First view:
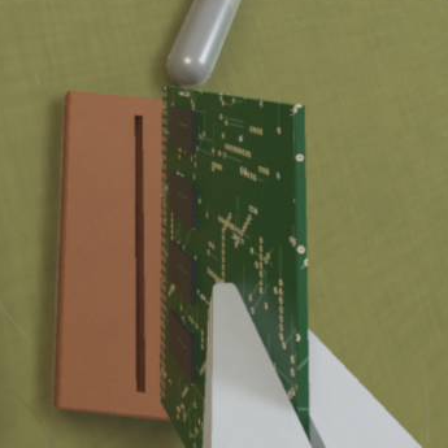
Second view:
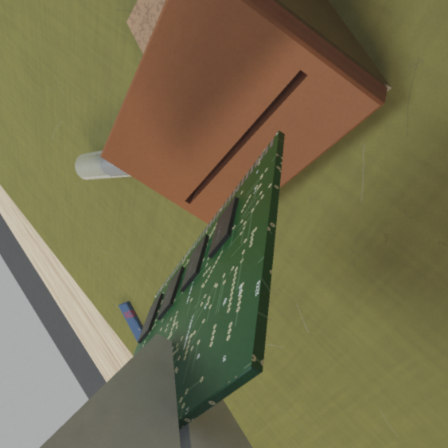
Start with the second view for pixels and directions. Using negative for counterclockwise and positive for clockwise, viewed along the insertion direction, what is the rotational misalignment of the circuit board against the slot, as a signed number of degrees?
-3°
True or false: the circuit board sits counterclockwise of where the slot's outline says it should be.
True.
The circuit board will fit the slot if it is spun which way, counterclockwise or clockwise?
clockwise
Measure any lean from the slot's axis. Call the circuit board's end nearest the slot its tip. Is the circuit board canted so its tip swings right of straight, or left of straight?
Left
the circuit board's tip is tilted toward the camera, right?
no
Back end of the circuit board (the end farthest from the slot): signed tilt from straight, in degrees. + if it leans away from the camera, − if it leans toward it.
-17°
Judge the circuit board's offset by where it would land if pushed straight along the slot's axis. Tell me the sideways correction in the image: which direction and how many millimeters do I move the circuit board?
Left, 2.4 mm
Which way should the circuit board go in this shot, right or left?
It should go left.
